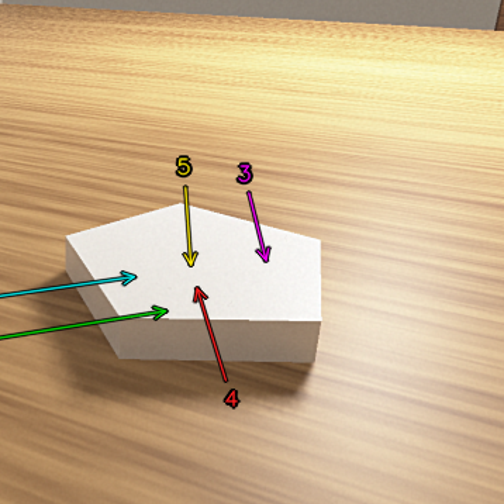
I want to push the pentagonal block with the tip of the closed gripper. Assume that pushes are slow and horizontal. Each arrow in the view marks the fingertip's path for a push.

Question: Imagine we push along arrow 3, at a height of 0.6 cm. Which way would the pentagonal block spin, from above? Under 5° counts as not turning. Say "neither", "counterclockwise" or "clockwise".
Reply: clockwise
